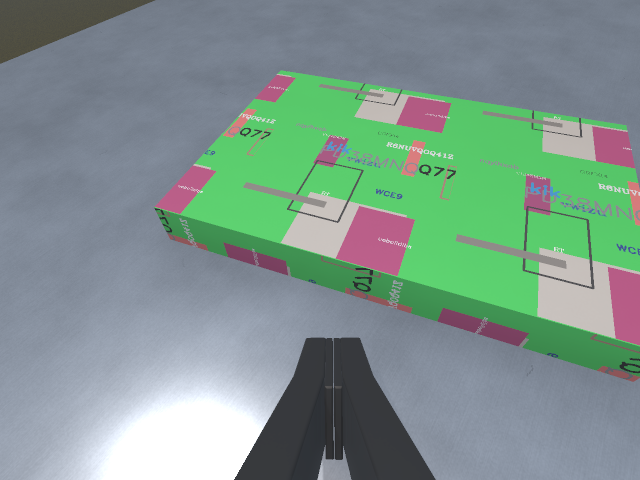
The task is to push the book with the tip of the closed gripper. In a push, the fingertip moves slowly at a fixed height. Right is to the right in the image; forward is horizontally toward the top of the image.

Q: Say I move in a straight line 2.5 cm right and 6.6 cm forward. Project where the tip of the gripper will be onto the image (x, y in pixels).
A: (383, 229)

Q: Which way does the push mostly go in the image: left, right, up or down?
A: up

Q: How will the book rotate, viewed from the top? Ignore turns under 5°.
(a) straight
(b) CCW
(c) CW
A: a
